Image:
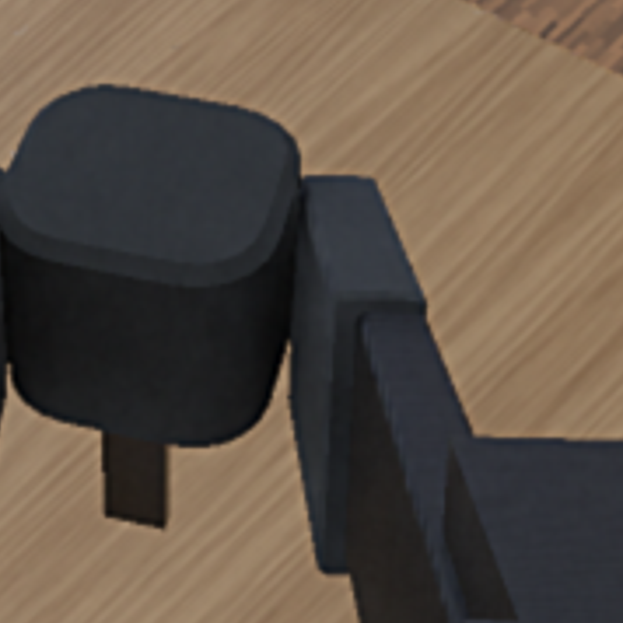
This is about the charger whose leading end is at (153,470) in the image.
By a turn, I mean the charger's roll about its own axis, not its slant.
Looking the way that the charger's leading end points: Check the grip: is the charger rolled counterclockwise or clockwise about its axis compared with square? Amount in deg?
Clockwise, 15 degrees
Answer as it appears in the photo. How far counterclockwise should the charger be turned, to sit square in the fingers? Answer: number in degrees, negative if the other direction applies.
15
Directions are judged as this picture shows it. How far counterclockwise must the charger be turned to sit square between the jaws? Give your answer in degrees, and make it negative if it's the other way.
15
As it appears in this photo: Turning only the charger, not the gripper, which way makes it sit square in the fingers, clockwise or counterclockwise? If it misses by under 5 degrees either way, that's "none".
Counterclockwise
